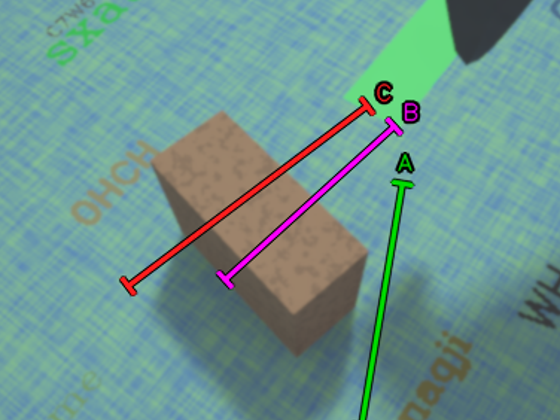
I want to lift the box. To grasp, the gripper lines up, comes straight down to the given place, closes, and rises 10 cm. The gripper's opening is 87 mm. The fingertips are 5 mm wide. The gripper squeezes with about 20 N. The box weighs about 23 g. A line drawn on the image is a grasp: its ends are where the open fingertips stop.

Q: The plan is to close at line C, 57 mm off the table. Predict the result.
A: The fingers miss it, and close on air.
